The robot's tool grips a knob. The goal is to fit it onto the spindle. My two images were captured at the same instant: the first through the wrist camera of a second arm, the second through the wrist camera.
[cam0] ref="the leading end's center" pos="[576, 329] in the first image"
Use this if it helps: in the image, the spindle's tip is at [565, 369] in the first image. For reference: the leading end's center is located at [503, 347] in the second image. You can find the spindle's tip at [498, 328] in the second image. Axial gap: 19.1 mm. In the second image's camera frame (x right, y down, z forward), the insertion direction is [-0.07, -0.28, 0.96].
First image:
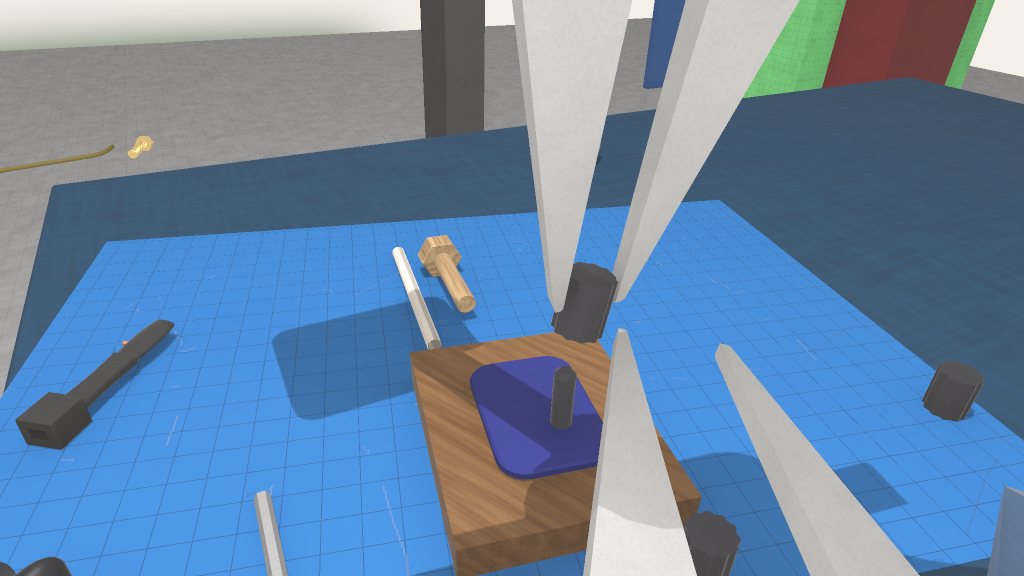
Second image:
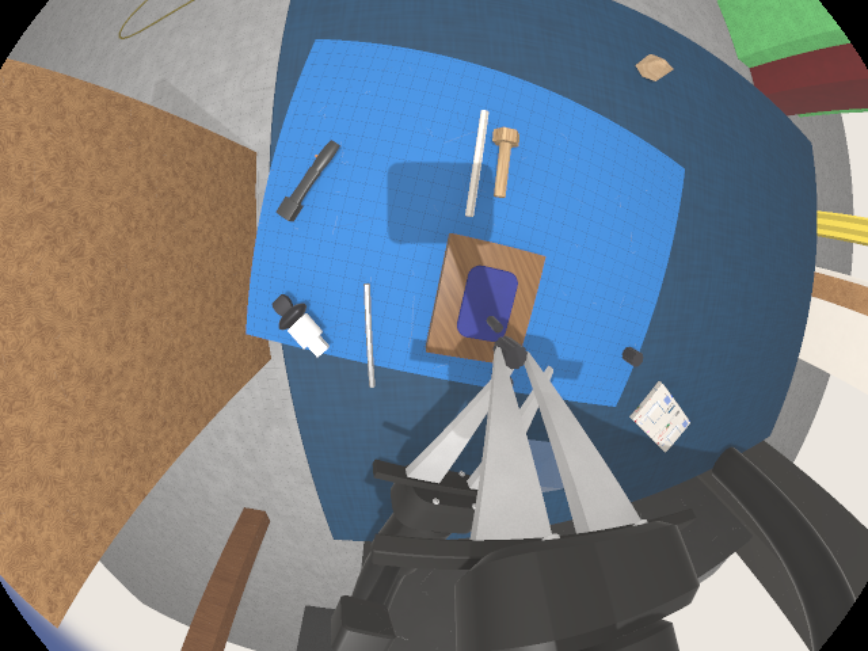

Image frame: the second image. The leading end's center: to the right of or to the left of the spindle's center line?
Left

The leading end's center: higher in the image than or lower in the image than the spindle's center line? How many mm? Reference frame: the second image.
6 mm lower

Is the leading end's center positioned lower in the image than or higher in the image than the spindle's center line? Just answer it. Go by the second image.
Lower

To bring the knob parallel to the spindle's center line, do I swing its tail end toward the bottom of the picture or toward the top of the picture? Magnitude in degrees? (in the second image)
0.9° up

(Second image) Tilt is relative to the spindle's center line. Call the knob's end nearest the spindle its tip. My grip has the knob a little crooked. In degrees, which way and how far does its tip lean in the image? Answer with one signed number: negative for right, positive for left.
9.6°
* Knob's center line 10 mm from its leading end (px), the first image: [585, 297]
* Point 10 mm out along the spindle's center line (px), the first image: [568, 342]
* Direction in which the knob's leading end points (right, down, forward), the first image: [-0.19, 0.87, 0.45]
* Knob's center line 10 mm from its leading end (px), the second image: [511, 353]
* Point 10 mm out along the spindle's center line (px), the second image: [502, 333]
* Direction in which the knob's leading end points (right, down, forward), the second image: [-0.24, -0.29, 0.93]
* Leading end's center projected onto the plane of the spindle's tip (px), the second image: [495, 337]
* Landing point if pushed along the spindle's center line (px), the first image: [571, 382]
